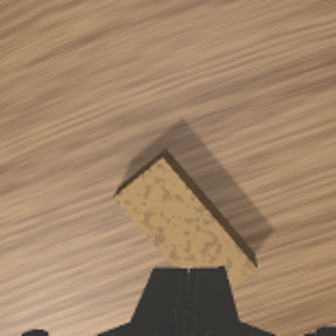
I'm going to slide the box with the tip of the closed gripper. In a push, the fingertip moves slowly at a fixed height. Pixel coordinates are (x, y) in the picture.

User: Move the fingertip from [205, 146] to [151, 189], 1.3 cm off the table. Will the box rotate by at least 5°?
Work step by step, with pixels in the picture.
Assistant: In the picture, it goes mostly left.
The center of mass is at [187, 227].
The push's line passes above the center of mass.
Pushing left, above the center of mass, turns it counterclockwise.
Answer: Yes
